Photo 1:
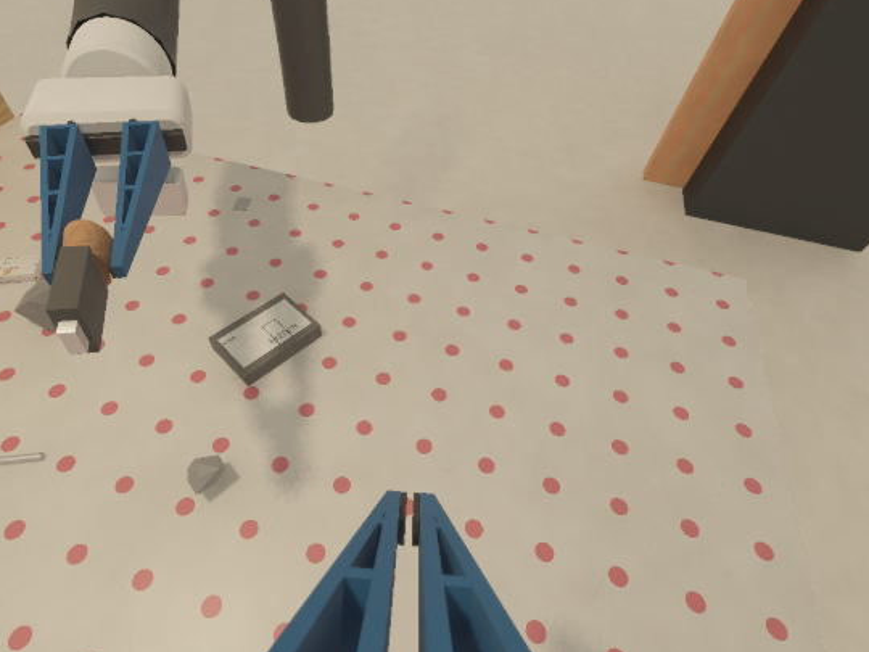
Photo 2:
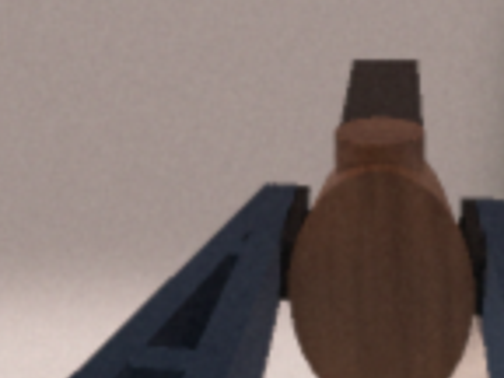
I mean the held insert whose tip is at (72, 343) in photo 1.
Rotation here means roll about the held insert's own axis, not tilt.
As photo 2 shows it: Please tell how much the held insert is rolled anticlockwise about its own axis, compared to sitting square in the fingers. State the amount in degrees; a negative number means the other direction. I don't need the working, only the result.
4

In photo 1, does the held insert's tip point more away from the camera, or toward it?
toward

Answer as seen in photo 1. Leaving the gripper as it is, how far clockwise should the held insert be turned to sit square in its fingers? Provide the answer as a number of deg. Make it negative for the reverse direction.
-4
